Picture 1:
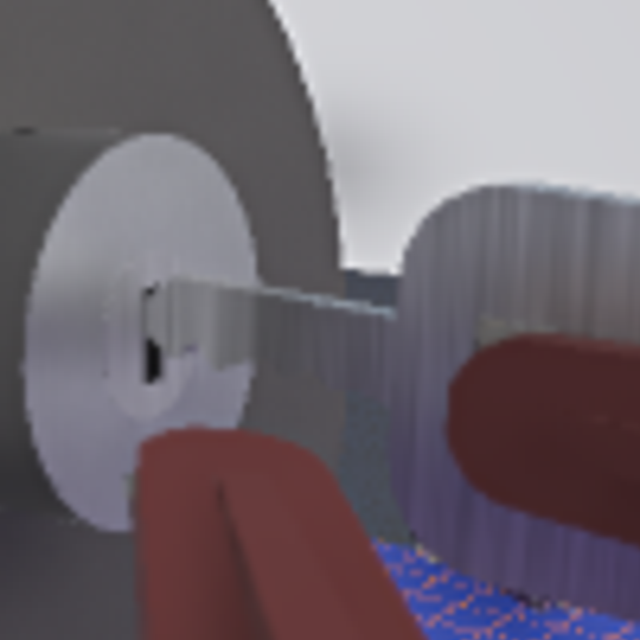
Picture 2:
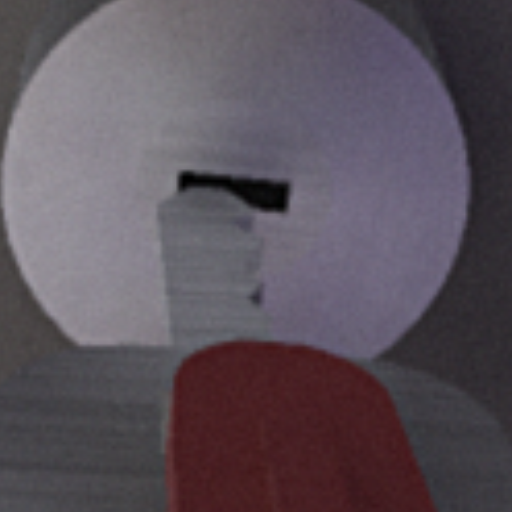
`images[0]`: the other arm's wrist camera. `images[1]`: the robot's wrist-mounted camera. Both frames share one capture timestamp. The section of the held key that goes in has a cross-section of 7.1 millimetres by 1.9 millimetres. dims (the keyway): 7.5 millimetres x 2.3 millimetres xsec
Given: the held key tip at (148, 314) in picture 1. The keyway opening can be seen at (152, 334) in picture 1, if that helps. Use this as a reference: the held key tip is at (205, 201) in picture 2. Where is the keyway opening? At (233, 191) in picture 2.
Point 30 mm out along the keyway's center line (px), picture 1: (508, 380)
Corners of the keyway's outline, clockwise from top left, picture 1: (142, 289), (160, 284), (161, 379), (144, 385)
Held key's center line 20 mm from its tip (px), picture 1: (375, 359)
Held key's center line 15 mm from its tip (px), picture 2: (223, 310)
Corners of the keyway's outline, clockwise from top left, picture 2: (179, 169), (292, 181), (287, 213), (175, 201)
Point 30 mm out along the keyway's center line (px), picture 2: (247, 424)
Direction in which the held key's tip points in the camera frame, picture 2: [0.00, -0.34, 0.94]
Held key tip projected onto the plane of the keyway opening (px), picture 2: (205, 199)
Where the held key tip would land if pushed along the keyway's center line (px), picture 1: (146, 313)
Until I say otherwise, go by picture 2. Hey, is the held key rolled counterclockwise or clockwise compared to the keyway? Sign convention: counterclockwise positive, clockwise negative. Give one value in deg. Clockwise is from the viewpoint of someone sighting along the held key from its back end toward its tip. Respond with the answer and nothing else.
1.6
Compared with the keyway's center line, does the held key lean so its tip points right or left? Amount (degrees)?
Left, 3.4°
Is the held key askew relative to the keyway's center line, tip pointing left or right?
Left
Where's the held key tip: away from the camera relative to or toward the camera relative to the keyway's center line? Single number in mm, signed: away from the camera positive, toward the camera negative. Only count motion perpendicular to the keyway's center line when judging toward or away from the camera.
0.5
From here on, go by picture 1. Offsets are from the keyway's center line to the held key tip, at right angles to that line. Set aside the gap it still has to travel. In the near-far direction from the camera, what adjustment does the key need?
Move it farther from the camera.
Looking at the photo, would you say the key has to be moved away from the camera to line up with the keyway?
Yes
